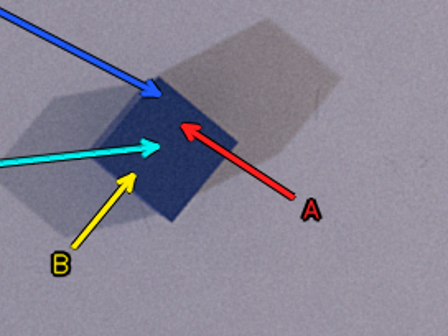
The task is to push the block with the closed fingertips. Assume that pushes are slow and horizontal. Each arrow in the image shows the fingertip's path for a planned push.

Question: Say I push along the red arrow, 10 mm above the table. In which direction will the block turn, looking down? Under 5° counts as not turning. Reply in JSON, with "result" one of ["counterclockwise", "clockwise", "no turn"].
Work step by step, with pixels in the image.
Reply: The push goes from [292, 196] to [183, 125].
In the image, it goes mostly left.
The center of mass is at [158, 148].
The push's line passes above the center of mass.
Pushing left, above the center of mass, turns it counterclockwise.
Answer: {"result": "counterclockwise"}
